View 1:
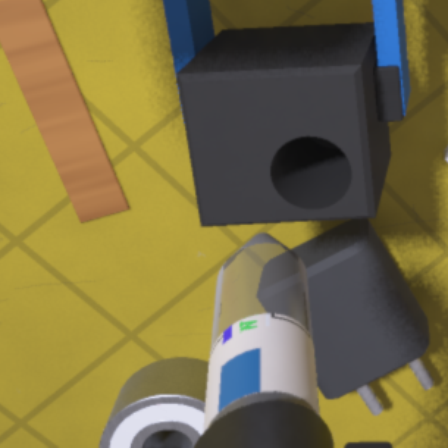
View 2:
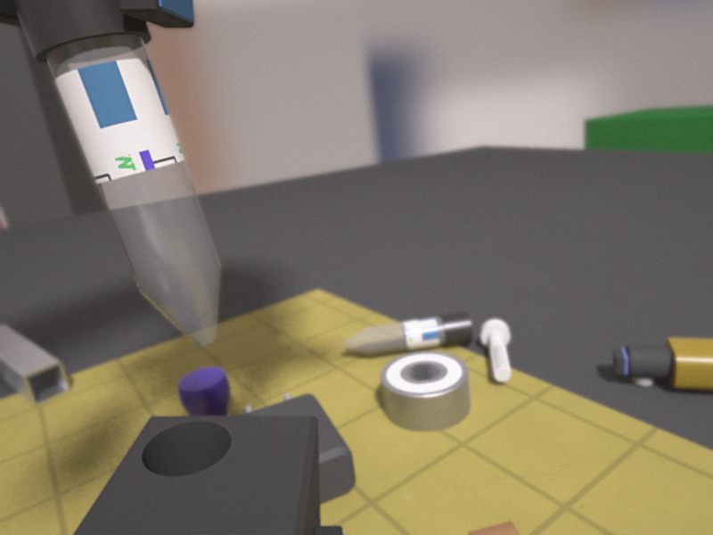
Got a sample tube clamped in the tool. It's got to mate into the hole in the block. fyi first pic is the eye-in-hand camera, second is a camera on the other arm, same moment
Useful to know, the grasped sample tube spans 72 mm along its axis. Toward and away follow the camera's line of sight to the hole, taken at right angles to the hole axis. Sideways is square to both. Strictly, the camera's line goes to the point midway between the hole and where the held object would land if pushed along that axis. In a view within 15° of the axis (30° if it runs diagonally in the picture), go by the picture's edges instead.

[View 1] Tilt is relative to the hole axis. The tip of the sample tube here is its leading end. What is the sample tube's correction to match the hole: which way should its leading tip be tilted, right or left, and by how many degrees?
Right, 13 degrees
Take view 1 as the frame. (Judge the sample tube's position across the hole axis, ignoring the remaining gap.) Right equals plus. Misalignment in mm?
-3.3 mm
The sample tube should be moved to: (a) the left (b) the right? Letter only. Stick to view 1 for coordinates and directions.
b
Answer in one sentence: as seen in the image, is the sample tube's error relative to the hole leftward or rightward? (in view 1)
Its error is leftward.
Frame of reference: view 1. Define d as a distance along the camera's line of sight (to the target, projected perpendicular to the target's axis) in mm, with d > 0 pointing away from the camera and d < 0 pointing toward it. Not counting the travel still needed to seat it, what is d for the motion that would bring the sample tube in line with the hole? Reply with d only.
-4.9
